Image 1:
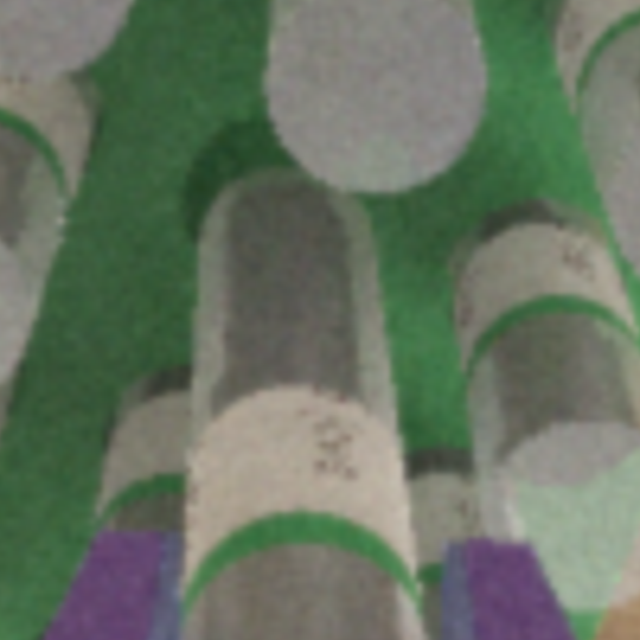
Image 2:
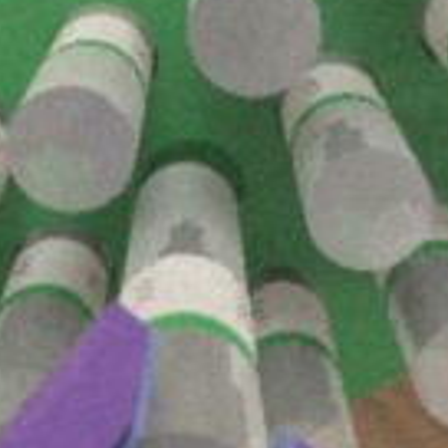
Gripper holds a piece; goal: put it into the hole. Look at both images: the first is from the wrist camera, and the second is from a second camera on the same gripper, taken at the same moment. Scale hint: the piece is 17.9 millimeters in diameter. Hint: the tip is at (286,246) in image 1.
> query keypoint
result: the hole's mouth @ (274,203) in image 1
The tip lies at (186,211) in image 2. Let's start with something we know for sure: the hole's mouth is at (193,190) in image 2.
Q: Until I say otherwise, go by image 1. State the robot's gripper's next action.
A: Swing the piece's tail end 3° toward the camera, pivoting on its tip. Shift the piece 1.5 mm left. Then push it straight in.
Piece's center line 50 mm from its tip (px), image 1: (294,441)
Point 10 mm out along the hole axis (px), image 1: (272,230)
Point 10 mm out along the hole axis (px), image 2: (193,206)
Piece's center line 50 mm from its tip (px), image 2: (184,297)
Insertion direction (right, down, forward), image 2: [-0.02, -0.31, 0.95]
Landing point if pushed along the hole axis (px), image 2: (187,185)
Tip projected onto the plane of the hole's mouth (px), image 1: (288,203)
